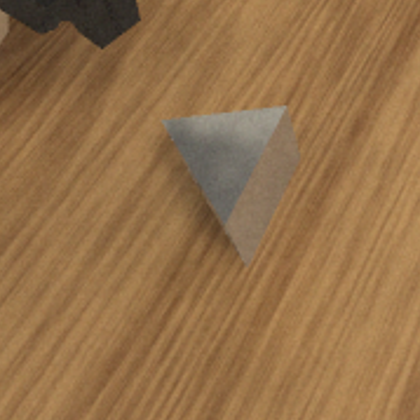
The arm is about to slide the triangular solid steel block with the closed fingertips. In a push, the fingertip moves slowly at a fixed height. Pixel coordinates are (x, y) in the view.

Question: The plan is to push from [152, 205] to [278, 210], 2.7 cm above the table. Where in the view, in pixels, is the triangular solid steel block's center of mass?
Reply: [235, 173]

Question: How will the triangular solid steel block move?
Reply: It slides, and turns counterclockwise by about 45° (seen from above).
